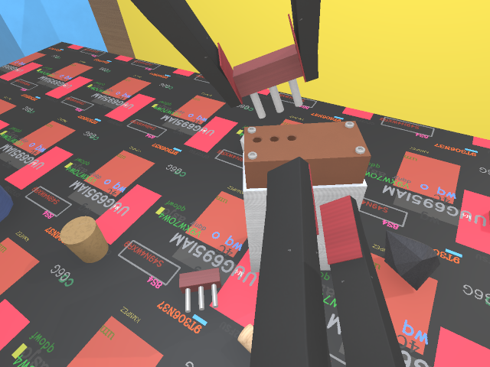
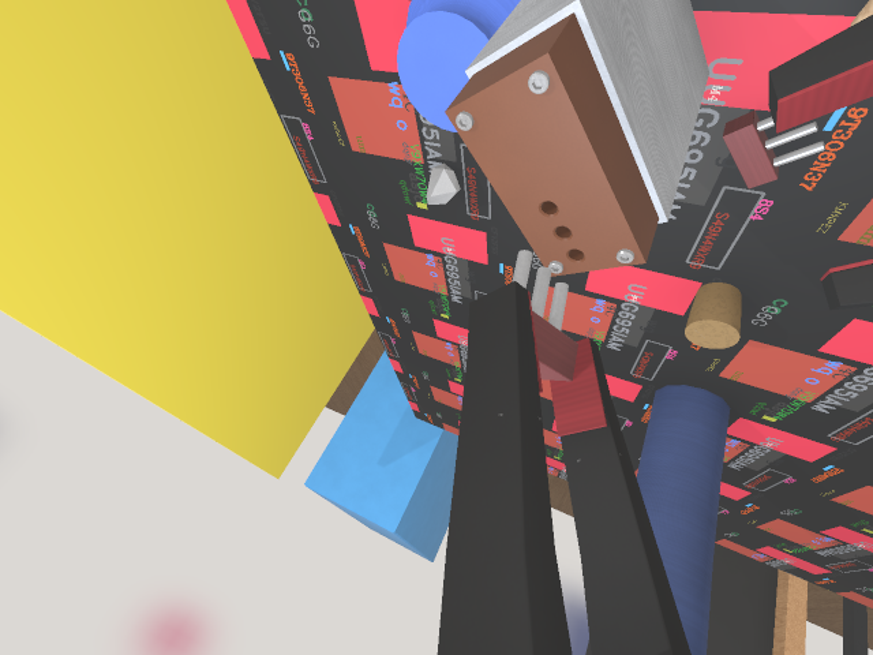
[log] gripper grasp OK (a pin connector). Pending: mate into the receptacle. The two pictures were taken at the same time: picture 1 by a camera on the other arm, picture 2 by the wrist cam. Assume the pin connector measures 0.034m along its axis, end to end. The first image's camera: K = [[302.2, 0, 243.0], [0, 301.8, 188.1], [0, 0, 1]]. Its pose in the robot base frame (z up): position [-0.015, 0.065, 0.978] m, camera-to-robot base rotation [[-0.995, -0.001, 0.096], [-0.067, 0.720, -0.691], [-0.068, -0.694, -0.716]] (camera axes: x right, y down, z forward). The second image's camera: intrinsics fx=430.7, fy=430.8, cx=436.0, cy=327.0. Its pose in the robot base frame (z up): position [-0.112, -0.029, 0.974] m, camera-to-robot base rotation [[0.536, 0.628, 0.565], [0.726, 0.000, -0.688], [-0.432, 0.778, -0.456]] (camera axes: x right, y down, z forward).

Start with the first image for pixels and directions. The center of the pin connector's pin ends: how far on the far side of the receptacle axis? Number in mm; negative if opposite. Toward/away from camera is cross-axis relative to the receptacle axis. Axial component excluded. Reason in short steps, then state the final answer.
The first image: leading end at (280, 110), receptacle at (274, 138)
The second image: leading end at (544, 270), receptacle at (562, 233)
Let g be the gap along the axis, d the offset away from the first image's camera, and s the offset to the right in the first image
s ≈ 3.7 mm
In the first image it looks 17.4 mm out along the axis: 0.8 g + 0.6 d - 0.01 s = 17.4
In the second image it looks -0.6 mm across the axis (right is positive): -0.79 d - 0.62 s = -0.6
Solving: g = 23.4 mm, d = -2.1 mm
=> -2.1
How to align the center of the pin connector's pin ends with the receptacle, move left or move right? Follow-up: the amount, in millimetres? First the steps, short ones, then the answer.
Leading end at (280, 110), receptacle at (274, 138)
Gap along the axis ≈ 23.3 mm
Pushed straight in, it lands at (279, 140)
Its miss has a component of 5.4 px right
Scale that way ≈ 1.45 px/mm
Offset = 5.4 / 1.45 = 3.7 mm
=> left, 3.7 mm
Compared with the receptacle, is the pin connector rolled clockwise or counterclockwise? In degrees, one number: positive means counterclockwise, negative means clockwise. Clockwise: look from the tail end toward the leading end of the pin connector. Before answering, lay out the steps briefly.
Across its leading end, its midline runs from (259, 117) to (302, 103)
Matched to the receptacle, that would run from (259, 117) to (302, 103)
So it's rolled about 0°
=> 0
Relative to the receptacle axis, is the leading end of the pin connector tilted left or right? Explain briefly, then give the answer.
Leading end at (280, 110)
30 mm back along its center line: (265, 66)
If it were straight, that would be at (281, 63)
The difference has a component of 15.6 px left
At about 1.78 px/mm, that's 15.6 / 1.78 = 8.8 mm
Its tail end leans asin(8.8 / 30) = 17° that way, so its leading end points right
=> right
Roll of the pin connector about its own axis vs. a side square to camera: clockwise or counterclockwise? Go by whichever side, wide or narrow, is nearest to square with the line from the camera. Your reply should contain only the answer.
clockwise
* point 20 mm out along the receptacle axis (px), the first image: (274, 113)
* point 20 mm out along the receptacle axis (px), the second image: (546, 271)
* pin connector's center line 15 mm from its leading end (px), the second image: (537, 309)
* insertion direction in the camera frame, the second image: [0.43, -0.78, 0.46]
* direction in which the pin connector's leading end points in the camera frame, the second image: [0.24, -0.93, 0.28]
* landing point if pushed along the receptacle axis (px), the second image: (564, 225)
